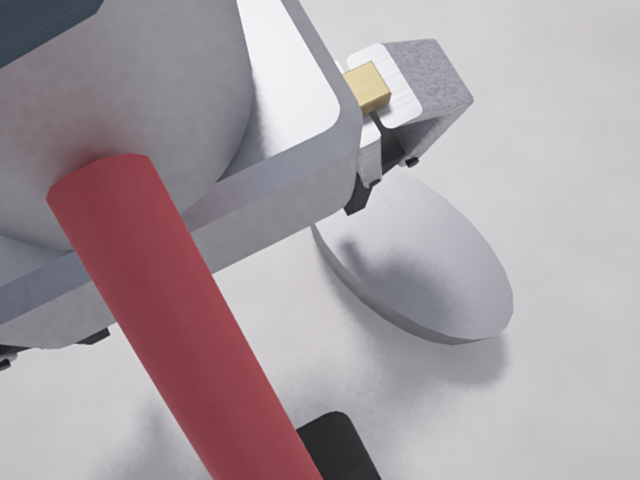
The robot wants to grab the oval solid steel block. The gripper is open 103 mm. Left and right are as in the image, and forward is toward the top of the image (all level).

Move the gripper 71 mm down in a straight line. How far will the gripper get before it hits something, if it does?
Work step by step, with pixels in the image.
Path of the gripper's tip: (221, 251) to (245, 282)
Height above the table: 81 mm to 10 mm
After 40 mm, a finger hits the oval solid steel block at (346, 238).
Answer: About 40 mm
